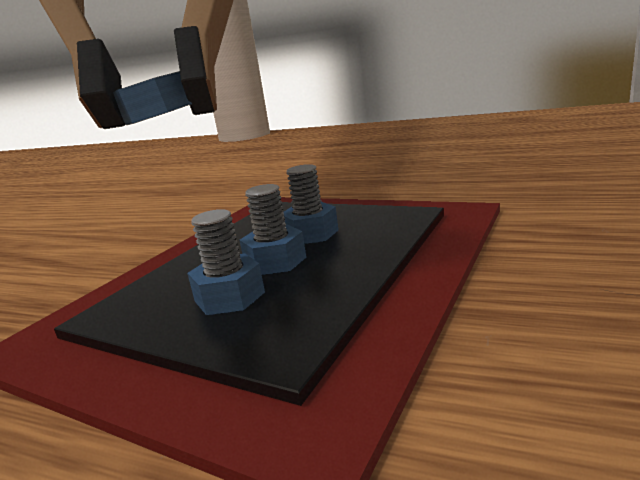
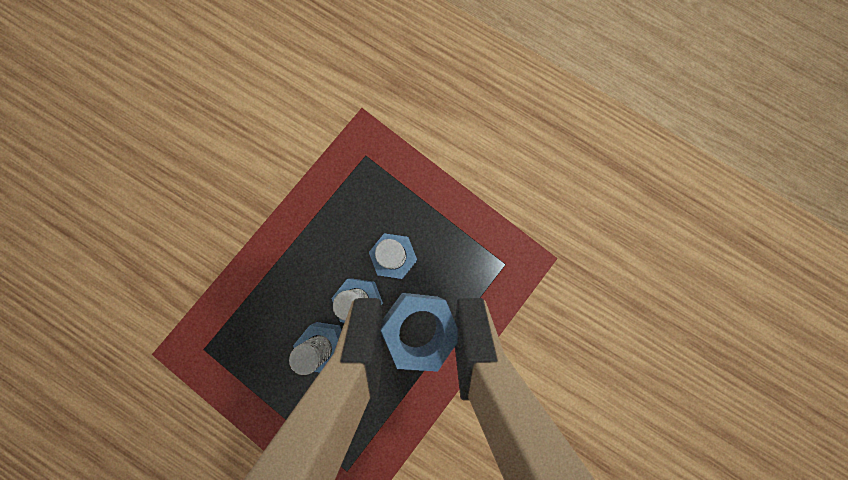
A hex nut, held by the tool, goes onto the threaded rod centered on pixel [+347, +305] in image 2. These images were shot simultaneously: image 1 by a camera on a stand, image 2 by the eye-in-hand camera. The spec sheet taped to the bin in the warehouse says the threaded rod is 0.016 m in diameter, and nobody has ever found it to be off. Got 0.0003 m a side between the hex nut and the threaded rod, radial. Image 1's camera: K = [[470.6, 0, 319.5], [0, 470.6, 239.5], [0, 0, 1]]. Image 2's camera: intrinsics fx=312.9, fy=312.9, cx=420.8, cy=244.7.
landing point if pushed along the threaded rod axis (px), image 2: [416, 314]
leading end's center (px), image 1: [159, 115]
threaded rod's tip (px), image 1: [262, 188]
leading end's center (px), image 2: [416, 326]
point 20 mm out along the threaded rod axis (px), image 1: [253, 144]
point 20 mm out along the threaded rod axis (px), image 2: [337, 310]
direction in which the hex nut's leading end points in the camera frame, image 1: [0.29, 0.89, 0.35]
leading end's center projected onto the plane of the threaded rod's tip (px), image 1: [180, 200]
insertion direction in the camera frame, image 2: [-0.01, 0.09, 1.00]
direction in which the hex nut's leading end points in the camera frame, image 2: [-0.17, 0.06, 0.98]
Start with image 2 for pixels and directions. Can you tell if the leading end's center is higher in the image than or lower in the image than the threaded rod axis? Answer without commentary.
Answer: lower
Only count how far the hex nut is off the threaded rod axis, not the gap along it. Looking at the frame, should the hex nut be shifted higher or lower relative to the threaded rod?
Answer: Higher
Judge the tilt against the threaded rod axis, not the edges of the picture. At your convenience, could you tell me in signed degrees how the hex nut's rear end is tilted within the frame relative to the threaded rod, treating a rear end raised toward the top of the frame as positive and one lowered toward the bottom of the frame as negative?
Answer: -2°
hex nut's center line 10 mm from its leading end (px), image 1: [149, 91]
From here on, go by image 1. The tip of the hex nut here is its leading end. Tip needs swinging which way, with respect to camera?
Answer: Away from the camera.
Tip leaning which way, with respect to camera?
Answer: Toward the camera.
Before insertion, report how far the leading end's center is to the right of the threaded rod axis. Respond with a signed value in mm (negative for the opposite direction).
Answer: -36.1
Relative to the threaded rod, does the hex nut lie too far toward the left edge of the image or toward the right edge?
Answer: It lies too far toward the left edge.
